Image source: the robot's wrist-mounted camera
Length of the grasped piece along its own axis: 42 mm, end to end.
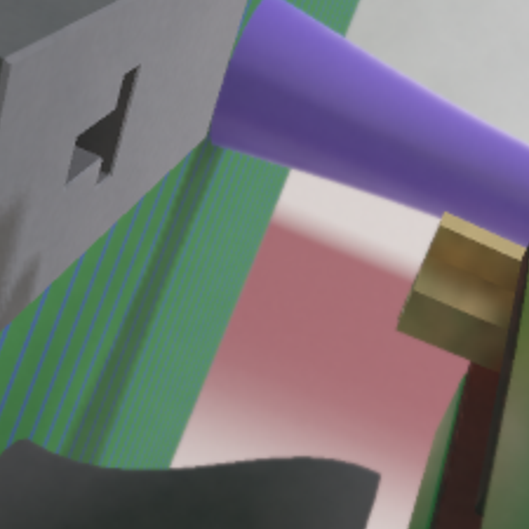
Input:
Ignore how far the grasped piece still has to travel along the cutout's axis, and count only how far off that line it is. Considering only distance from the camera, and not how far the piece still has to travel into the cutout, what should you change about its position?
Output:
Move it farther from the camera
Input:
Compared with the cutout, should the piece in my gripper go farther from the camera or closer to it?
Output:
It should go farther from the camera.
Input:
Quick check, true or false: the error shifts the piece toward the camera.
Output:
True
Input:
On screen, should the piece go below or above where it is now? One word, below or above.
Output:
above
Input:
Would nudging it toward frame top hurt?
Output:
No
